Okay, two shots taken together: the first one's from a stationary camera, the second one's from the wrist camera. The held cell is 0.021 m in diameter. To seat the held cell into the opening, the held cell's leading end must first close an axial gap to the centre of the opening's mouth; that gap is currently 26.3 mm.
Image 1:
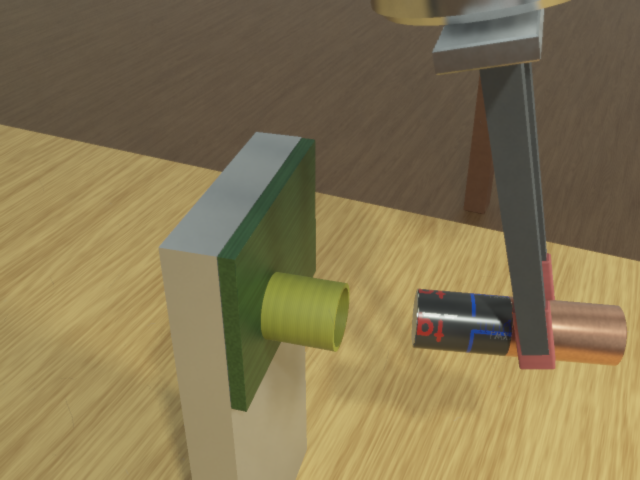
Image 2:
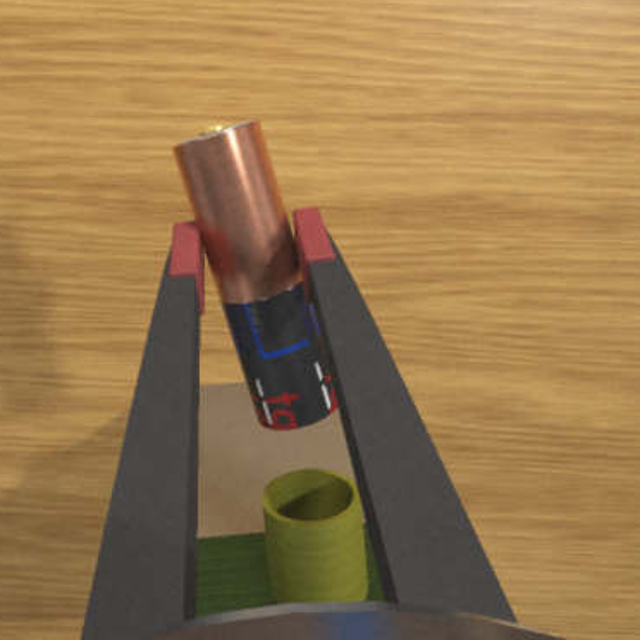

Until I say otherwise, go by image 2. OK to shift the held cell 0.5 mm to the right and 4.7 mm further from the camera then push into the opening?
No. Tilt the held cell's back end 11° to the right, pivoting on its leading end. Then make that move, and slide it straight in.
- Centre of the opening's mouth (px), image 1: (341, 317)
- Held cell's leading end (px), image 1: (414, 318)
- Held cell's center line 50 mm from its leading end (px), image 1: (558, 330)
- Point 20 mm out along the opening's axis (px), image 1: (395, 326)
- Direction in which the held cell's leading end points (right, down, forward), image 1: [-1.00, -0.08, 0.06]
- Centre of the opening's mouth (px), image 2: (310, 495)
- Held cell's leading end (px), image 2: (299, 409)
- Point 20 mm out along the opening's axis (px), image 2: (303, 423)
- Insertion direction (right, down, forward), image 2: [0.12, 0.97, 0.21]
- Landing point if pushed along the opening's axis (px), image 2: (309, 506)
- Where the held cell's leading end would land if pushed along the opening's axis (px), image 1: (342, 305)
